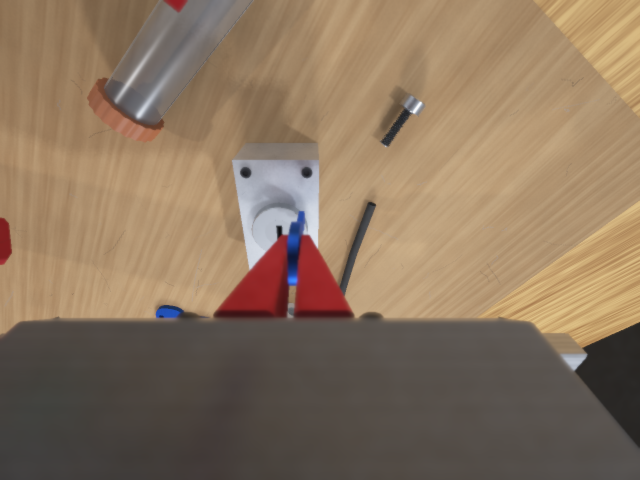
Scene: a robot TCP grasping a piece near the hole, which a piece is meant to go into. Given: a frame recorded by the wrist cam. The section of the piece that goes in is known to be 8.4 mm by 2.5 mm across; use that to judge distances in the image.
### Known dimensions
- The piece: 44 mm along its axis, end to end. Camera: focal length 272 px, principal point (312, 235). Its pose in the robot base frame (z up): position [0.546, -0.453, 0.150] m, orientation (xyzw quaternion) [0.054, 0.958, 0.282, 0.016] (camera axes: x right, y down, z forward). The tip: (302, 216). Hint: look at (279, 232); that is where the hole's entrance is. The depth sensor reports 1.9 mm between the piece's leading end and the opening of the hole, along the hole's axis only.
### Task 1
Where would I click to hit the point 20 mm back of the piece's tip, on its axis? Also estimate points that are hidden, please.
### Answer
(298, 236)

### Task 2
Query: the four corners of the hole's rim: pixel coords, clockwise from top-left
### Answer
(276, 225), (282, 225), (283, 240), (277, 240)

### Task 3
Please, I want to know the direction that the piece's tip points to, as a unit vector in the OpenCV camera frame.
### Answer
[0.04, -0.47, 0.88]

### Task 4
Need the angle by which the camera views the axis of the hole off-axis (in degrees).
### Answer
33

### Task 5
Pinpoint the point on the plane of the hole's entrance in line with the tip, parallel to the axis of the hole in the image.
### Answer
(302, 214)

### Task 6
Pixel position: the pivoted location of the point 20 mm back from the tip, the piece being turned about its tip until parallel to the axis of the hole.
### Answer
(300, 240)

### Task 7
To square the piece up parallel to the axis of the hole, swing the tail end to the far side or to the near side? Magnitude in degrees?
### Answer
5° to the far side

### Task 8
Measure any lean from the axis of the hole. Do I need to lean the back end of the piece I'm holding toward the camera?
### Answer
No.

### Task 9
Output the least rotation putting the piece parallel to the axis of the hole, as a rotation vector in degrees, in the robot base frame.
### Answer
[-5, -2, 0]

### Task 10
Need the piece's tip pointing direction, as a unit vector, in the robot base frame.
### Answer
[-0.03, 0.09, -1.00]

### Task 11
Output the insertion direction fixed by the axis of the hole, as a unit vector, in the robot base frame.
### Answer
[0.00, 0.00, -1.00]

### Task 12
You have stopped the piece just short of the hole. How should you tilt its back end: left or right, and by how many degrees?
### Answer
Right, 3°

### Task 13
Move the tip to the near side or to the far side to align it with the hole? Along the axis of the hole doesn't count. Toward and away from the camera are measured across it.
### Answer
Far side

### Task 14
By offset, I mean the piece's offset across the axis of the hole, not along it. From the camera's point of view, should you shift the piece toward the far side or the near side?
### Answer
The far side
